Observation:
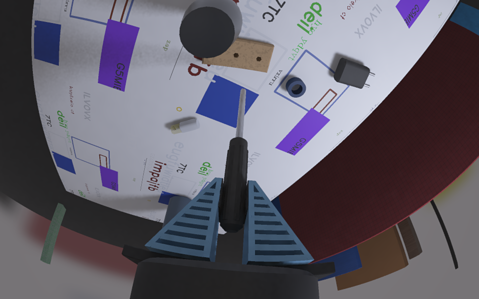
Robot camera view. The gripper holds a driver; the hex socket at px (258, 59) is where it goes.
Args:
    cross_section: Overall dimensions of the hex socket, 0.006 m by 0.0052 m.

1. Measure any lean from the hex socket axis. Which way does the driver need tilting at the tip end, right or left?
Left
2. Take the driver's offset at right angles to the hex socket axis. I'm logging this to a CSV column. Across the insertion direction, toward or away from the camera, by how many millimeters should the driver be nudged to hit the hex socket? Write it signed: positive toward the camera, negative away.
12.6
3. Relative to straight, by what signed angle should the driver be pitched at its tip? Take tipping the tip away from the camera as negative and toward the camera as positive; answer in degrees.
-4.3°
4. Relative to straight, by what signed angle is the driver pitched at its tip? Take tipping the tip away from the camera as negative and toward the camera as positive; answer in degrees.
+4.3°
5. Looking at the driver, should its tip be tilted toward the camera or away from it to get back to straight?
away
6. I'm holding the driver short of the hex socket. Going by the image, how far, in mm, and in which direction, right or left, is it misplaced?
24.0 mm, left
